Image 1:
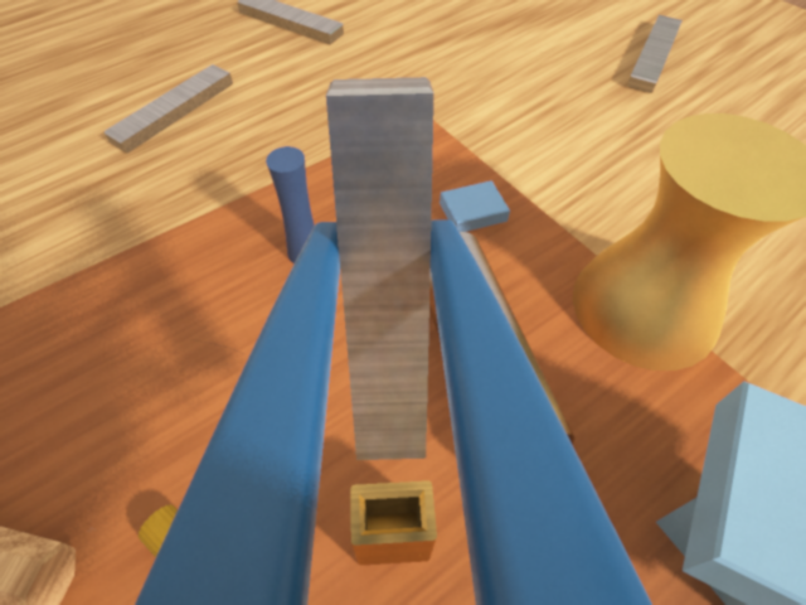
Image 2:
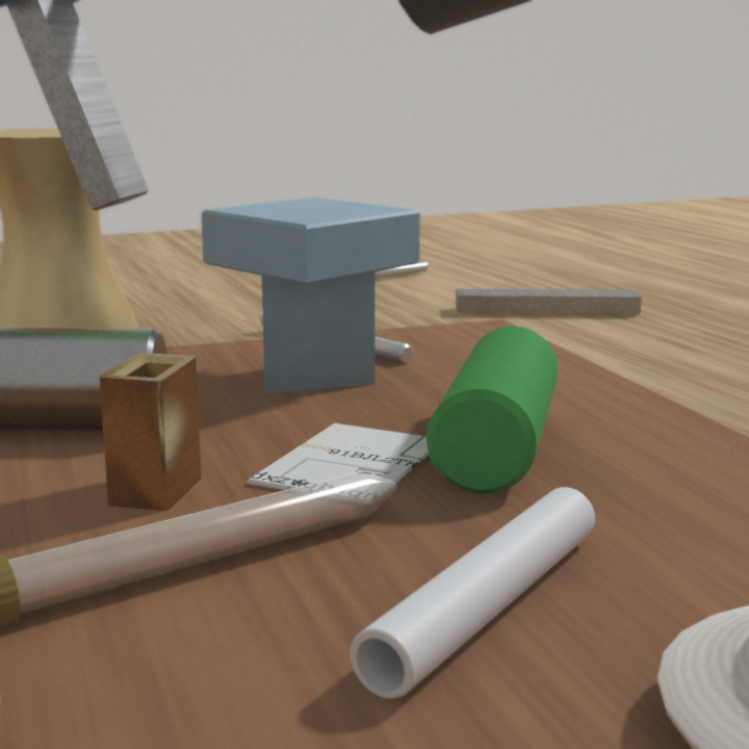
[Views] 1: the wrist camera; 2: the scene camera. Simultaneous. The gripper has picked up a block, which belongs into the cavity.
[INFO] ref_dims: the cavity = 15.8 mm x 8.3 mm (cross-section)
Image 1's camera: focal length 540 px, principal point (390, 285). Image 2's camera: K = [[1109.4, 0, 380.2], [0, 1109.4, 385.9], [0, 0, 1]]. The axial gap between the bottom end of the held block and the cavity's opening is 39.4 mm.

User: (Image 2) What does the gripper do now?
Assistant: Tilt the block's upper end 19° to the right and 9° toward the viewer, pivoting on its tip. Move the block 4.0 mm to the right and 1.7 mm toward the viewer. Then push it straight in.
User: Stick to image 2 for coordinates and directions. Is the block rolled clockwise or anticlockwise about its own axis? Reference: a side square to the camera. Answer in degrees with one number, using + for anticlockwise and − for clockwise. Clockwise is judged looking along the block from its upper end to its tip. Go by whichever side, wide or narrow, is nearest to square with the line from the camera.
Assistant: -28
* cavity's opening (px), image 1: (392, 511)
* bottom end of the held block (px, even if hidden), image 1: (391, 447)
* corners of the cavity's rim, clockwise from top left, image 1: (364, 498), (419, 494), (422, 526), (364, 529)
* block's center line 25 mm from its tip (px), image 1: (388, 362)
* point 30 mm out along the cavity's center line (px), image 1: (392, 479)
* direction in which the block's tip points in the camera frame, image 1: [0.02, 0.84, 0.55]
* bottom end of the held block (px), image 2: (121, 202)
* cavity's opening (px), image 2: (149, 366)
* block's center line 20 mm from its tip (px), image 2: (87, 119)
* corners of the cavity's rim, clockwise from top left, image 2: (119, 373), (146, 357), (177, 358), (151, 375)
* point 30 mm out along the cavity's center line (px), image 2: (141, 243)
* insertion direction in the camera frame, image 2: [0.00, 0.96, 0.28]
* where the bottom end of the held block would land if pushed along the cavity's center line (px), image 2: (131, 365)
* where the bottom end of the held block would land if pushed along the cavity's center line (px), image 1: (391, 495)
